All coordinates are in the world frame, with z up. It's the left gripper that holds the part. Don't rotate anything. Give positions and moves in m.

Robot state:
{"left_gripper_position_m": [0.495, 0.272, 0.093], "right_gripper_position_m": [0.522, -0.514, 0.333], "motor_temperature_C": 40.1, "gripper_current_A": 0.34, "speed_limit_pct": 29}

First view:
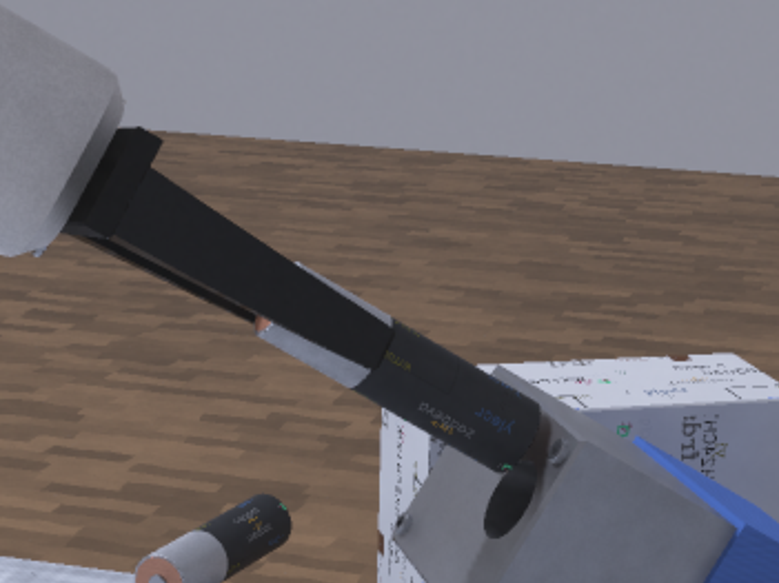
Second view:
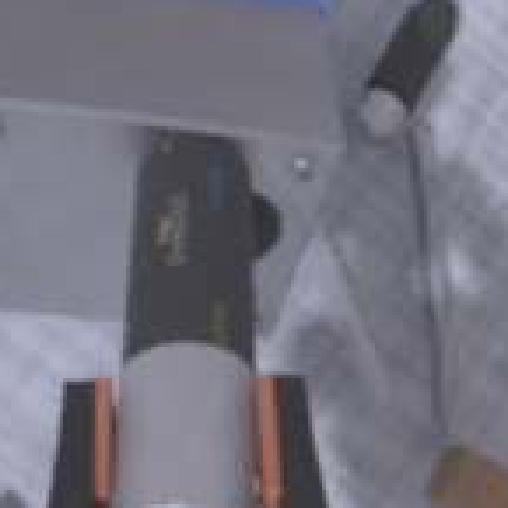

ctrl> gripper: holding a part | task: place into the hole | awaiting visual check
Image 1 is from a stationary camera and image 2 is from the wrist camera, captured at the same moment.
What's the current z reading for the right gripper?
0.333
